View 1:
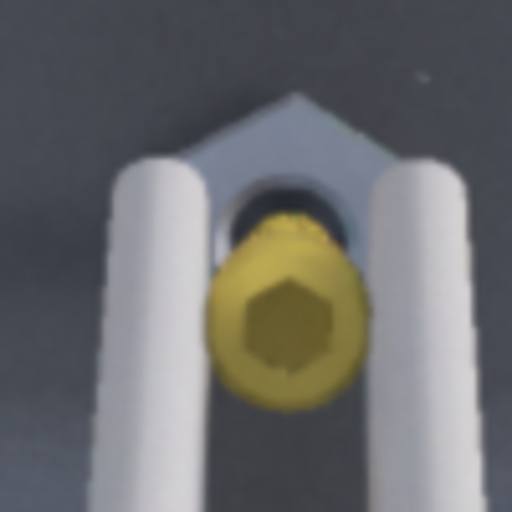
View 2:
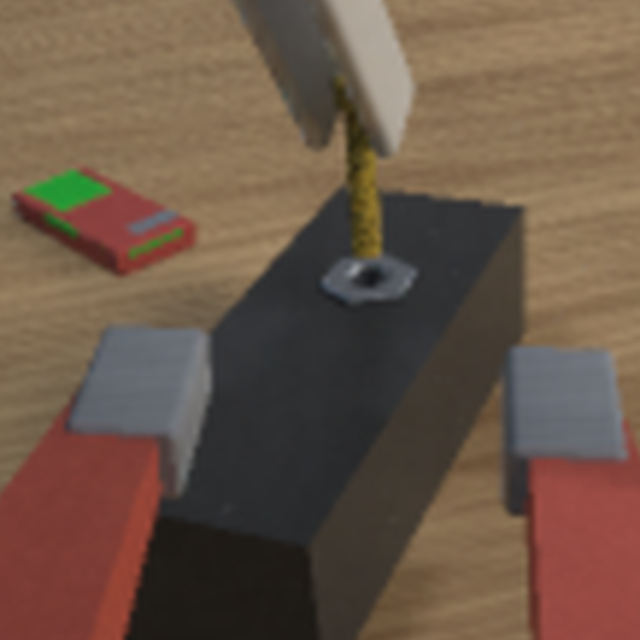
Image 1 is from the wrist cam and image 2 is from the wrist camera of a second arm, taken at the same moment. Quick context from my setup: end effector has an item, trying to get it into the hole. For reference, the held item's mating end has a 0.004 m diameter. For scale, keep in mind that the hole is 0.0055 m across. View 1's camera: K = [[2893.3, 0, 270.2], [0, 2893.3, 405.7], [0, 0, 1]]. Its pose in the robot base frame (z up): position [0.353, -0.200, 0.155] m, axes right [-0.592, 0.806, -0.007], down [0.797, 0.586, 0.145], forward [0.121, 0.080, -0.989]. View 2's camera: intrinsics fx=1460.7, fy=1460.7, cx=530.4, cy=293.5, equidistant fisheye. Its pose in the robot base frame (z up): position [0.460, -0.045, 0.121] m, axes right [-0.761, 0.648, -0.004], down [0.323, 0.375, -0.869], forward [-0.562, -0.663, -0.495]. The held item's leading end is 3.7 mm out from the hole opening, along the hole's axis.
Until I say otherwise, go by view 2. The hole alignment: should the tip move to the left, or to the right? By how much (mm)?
0.0 mm

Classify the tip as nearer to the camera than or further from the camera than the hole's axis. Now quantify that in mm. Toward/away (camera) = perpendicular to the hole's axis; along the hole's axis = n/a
nearer, 0.1 mm

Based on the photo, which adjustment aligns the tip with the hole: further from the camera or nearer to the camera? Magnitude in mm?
further, 0.1 mm
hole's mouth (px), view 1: (287, 247)
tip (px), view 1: (287, 257)
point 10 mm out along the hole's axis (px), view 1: (287, 268)
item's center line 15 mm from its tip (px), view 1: (287, 294)
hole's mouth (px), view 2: (368, 275)
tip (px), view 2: (366, 252)
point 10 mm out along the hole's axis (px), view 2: (364, 210)
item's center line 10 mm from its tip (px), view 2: (362, 186)
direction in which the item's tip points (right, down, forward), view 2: [0.00, 0.87, 0.50]
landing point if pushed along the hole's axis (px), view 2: (368, 276)
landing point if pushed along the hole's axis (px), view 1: (287, 250)
